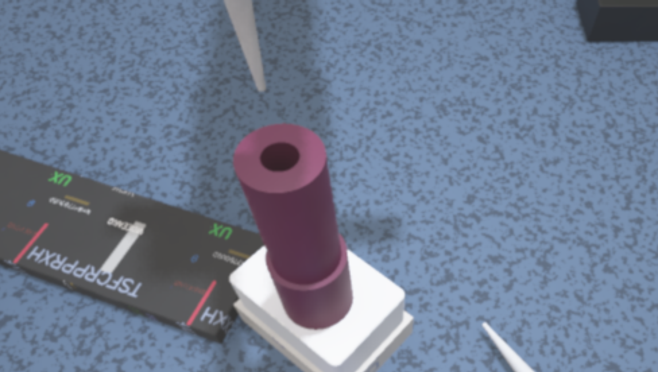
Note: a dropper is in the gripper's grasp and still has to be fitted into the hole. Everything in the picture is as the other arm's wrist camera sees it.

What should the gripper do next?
It's lined up and straight, so slide it straight in.

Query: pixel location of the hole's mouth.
(279, 156)

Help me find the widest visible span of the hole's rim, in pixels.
40

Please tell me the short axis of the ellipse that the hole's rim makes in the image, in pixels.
30

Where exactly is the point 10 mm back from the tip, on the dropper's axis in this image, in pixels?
(250, 47)

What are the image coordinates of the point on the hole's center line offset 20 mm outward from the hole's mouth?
(262, 92)

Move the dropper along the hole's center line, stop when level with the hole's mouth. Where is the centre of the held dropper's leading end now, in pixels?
(280, 156)
